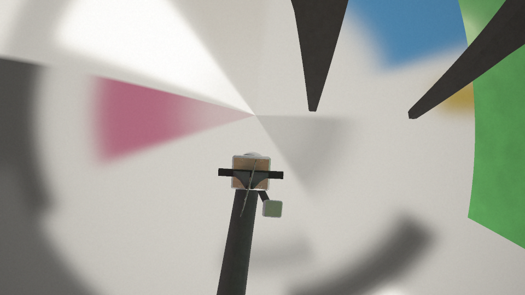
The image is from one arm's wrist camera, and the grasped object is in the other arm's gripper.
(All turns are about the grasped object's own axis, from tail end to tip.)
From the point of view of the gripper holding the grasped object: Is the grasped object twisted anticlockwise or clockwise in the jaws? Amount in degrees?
Anticlockwise, 12 deg
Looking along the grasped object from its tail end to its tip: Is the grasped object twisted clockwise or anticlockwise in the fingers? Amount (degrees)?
Anticlockwise, 12 deg
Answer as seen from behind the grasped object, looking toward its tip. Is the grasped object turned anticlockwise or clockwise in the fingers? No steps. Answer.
Anticlockwise
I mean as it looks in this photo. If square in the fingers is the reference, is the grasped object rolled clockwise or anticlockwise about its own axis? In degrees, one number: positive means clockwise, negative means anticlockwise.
12
